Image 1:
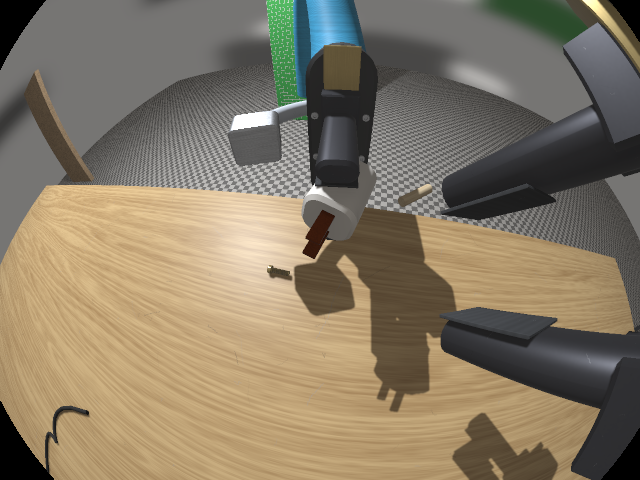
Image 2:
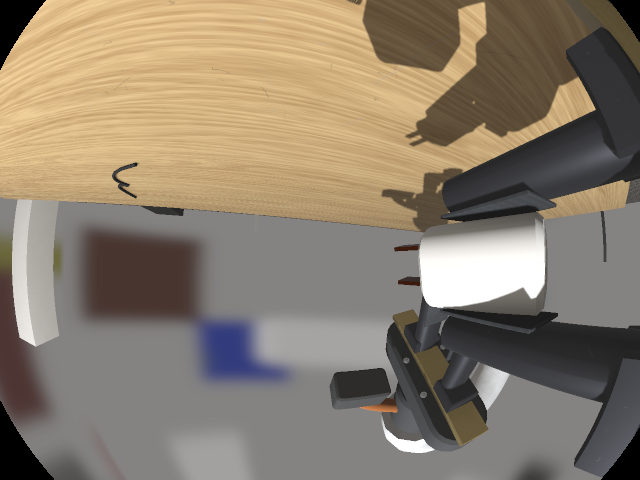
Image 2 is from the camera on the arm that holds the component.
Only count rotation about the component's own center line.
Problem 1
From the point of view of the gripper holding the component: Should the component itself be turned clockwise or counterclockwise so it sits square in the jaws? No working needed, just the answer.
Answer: clockwise
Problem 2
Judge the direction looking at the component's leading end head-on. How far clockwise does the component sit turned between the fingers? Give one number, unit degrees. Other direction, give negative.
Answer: 12
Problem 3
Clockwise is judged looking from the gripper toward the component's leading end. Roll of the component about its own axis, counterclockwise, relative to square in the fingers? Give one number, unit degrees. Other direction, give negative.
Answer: 12
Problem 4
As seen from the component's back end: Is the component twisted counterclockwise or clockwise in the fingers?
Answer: counterclockwise
